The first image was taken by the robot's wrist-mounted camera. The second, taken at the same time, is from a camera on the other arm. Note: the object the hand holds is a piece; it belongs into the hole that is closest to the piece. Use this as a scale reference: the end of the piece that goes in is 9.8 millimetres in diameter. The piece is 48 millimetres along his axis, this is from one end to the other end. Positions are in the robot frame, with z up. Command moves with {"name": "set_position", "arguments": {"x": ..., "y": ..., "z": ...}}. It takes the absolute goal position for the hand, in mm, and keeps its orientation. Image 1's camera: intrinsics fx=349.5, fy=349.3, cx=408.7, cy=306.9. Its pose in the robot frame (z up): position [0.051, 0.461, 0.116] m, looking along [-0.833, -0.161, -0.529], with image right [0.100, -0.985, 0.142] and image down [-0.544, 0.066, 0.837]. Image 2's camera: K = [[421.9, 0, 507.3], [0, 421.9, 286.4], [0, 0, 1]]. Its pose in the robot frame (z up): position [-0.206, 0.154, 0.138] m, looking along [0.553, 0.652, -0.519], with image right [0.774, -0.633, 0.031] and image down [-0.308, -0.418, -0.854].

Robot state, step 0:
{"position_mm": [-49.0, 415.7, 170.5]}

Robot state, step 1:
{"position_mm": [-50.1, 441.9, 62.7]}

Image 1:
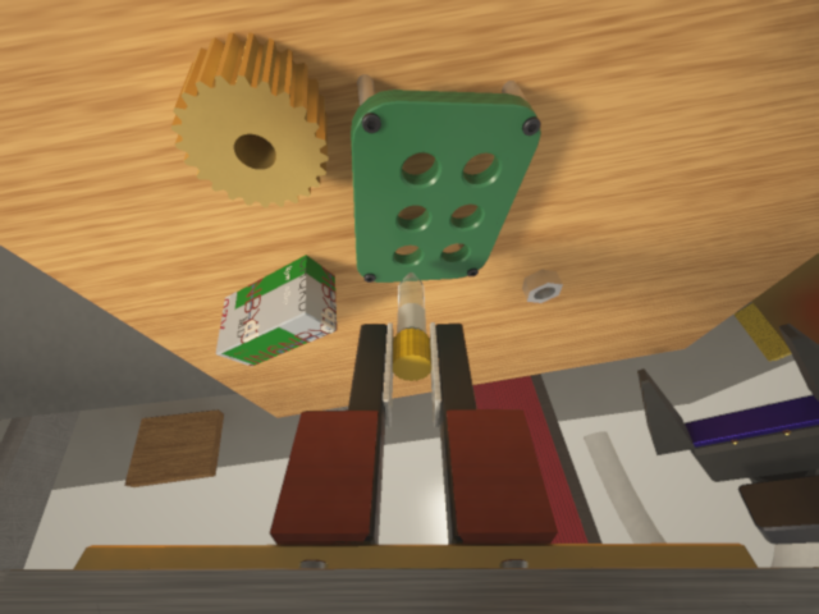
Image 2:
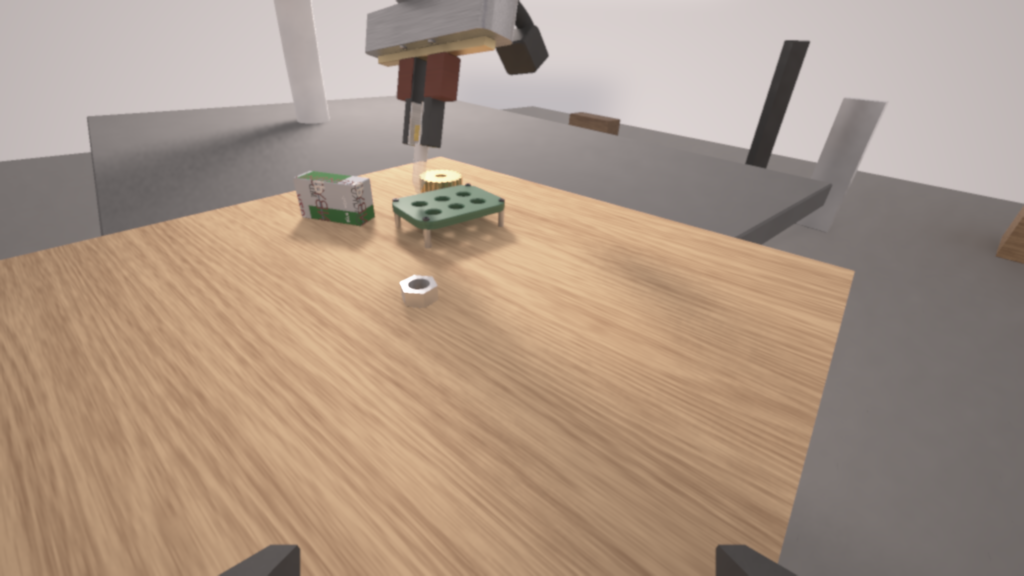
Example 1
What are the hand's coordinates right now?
[-50.1, 441.9, 62.7]
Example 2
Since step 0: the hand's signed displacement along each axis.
[-1.1, 26.2, -107.8]
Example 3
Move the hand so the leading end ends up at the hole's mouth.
{"name": "set_position", "arguments": {"x": -49.0, "y": 442.0, "z": 54.0}}
